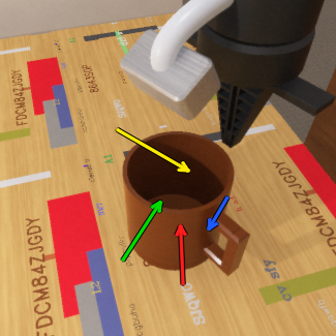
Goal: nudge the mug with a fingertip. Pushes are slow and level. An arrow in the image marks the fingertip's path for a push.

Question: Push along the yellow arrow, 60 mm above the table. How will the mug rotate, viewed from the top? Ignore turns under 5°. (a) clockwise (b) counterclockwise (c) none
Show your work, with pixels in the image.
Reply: The push goes from [117, 129] to [188, 170].
In the image, it goes mostly right.
The center of mass is at [179, 211]. Projected to the push's height, it's at [181, 192].
The push's line passes above the center of mass.
Pushing right, above the center of mass, turns it clockwise.
Answer: a
